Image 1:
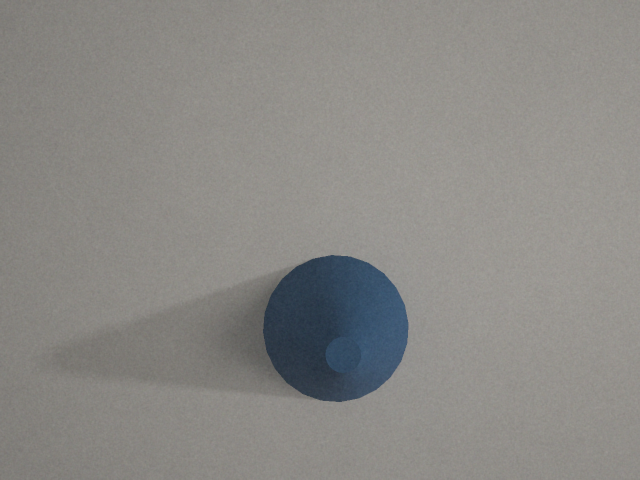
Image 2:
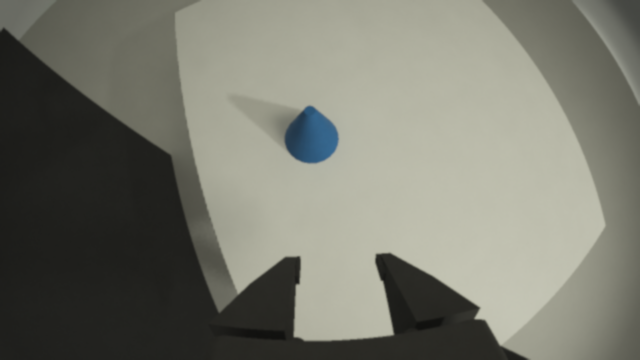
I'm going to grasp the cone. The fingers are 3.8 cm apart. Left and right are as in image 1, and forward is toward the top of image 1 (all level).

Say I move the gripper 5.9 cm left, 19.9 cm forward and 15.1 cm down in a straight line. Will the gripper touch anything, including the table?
No
